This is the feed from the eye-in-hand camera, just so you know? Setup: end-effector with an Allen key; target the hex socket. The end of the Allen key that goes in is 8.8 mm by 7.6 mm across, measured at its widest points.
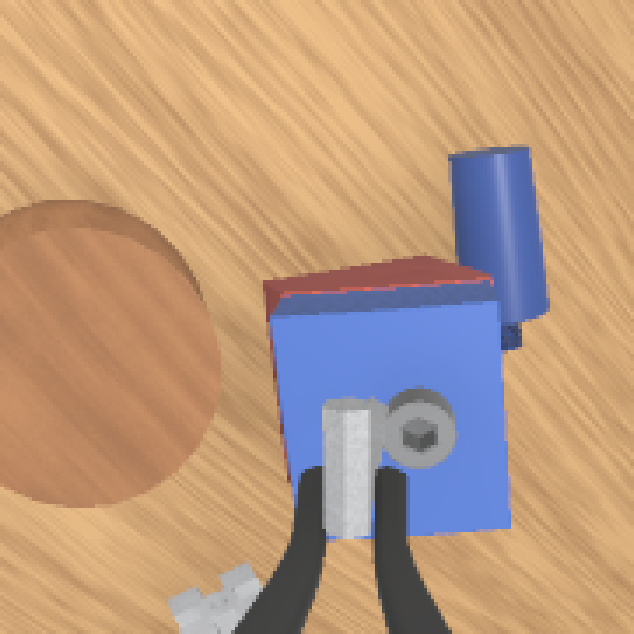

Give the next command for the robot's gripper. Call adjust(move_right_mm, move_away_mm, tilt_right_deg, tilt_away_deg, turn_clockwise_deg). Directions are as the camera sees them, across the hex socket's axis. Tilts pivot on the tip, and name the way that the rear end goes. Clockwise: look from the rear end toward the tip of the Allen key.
adjust(11.6, 10.2, 2, 4, -5)
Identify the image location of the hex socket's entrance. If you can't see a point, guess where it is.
(418, 436)
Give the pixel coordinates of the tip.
(371, 414)
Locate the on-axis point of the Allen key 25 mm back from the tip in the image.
(362, 450)
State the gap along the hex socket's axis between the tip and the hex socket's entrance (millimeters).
12.3
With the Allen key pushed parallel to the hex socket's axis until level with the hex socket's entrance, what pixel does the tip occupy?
(374, 395)
